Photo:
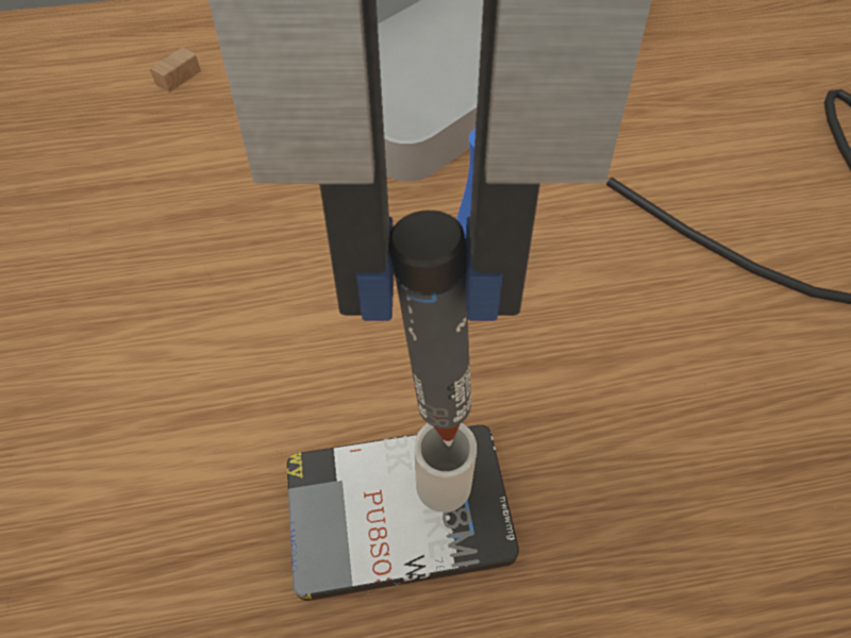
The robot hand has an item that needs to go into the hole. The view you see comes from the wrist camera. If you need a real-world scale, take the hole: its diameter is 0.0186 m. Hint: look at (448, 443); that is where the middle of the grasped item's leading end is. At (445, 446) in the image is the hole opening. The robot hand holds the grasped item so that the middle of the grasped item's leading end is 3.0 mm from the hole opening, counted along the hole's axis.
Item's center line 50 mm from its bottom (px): (441, 376)
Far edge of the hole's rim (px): (446, 423)
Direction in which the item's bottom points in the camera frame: [0.07, 0.57, 0.82]
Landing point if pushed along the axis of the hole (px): (448, 446)
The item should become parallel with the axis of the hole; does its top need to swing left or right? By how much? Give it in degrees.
Right, 4°
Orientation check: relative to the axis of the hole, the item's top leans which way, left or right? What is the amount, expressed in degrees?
Left, 4°
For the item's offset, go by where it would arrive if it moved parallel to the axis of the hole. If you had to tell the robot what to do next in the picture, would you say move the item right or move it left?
I'd say move it left.
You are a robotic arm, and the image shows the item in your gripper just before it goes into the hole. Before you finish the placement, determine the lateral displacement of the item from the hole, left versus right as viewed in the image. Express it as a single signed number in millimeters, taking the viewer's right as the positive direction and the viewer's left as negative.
+1.2 mm
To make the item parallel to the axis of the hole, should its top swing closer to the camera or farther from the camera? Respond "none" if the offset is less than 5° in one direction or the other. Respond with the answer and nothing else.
none
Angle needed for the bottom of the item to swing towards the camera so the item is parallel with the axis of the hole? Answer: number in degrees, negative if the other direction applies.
-1
